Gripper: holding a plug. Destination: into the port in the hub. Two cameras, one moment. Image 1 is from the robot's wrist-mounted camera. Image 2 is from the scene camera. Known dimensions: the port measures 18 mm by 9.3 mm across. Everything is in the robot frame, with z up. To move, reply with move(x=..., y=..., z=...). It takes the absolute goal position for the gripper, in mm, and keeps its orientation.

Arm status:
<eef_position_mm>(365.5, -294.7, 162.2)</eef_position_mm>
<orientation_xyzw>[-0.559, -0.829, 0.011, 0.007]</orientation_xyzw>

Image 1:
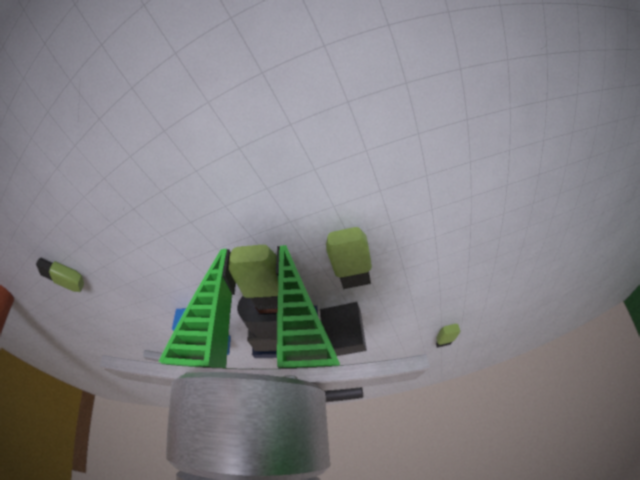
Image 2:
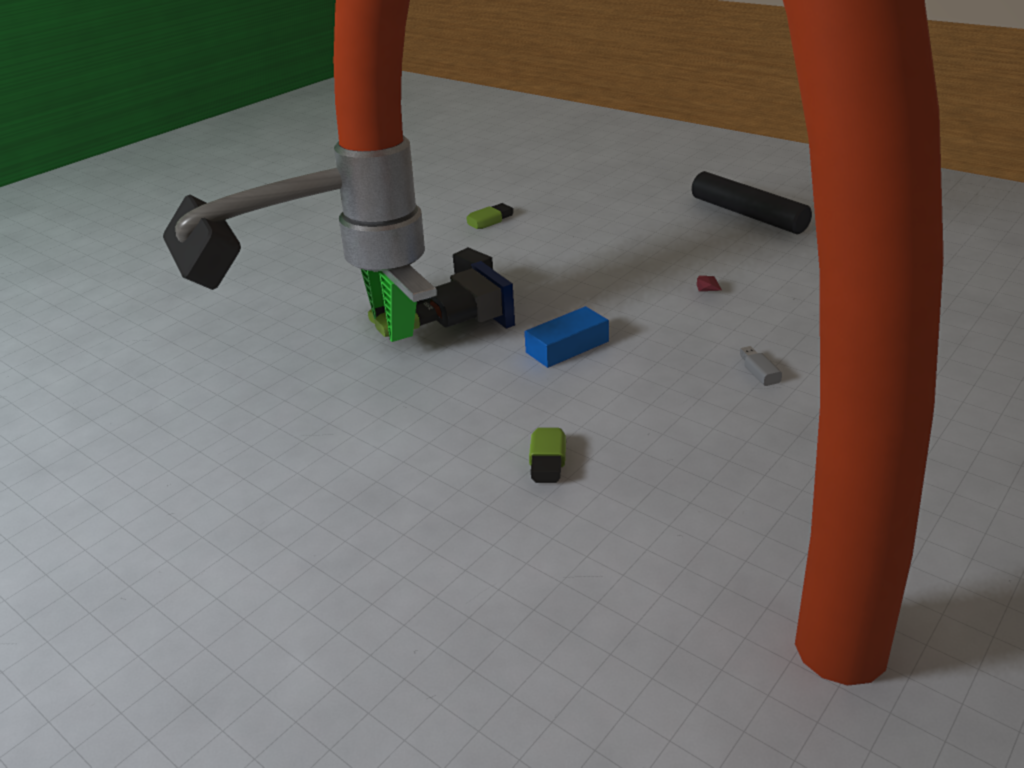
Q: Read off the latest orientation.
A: [-0.559, -0.829, 0.011, 0.007]
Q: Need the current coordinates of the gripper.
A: (365.5, -294.7, 162.2)
